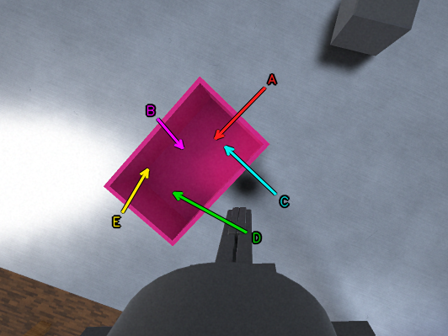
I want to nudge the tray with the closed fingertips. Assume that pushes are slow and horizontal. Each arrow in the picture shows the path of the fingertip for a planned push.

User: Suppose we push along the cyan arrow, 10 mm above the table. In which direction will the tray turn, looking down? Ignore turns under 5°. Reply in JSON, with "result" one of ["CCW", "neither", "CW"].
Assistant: {"result": "CCW"}
